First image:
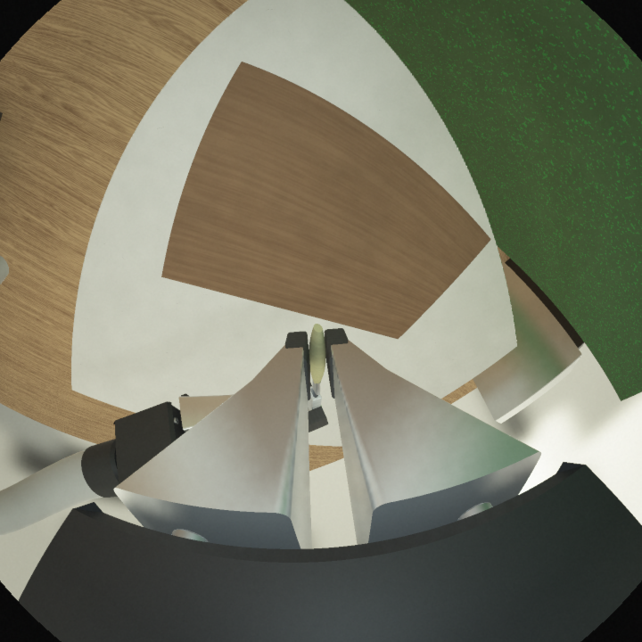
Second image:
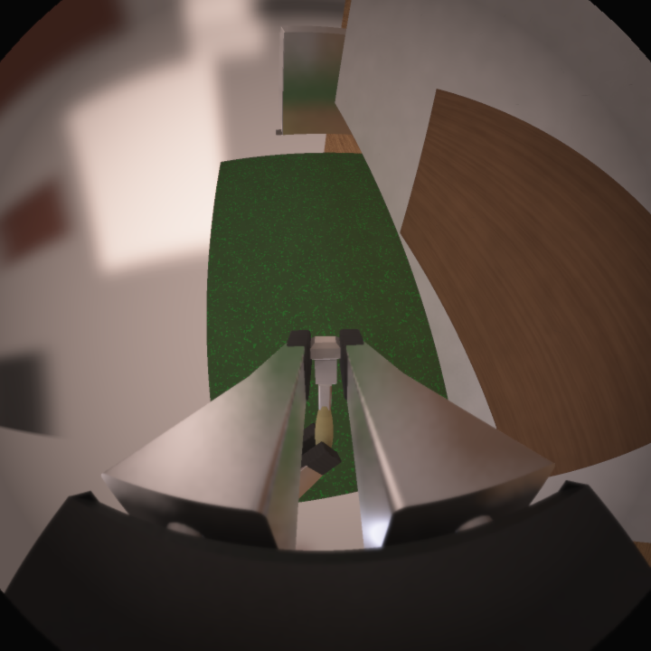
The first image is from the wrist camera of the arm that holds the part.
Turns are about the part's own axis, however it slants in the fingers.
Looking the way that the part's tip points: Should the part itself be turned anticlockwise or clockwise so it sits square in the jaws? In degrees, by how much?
23 deg clockwise
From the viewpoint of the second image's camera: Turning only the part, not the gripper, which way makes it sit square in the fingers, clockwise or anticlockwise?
Anticlockwise
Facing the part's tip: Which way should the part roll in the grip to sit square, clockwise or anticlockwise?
Anticlockwise
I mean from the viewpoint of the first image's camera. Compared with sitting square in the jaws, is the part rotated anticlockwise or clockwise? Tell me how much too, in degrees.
23 deg anticlockwise
